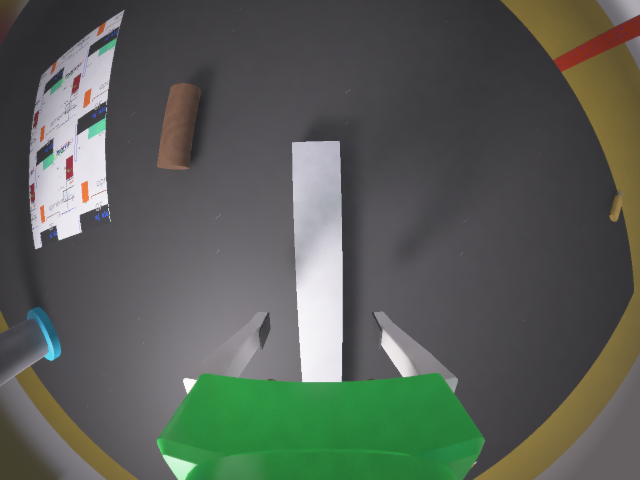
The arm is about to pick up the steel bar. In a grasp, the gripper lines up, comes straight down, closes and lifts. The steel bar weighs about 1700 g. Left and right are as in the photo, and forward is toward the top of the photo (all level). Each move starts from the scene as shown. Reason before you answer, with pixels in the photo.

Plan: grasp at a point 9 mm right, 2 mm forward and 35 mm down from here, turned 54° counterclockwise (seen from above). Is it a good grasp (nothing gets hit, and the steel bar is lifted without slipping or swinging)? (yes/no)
Open fingertips: [307, 331] and [358, 267]
Their height above the table: 9 mm
Way in: a finger hits the steel bar at [312, 346].
Answer: no

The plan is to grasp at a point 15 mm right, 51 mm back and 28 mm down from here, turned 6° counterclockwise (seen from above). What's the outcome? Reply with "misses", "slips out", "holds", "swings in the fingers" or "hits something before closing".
Open fingertips: [298, 363] and [378, 354]
Their height above the table: 16 mm
Way in: clear.
The fingers overlap it by 11 mm from their tips.
Width at the pads: 32 mm
Once gripped, the pads press on it head-on.
Weight: about 1700 g
Center of mass: [320, 305], 52 mm horizontally from the middle of where it's gripped
That's more twist than the pads can resist.
Answer: swings in the fingers
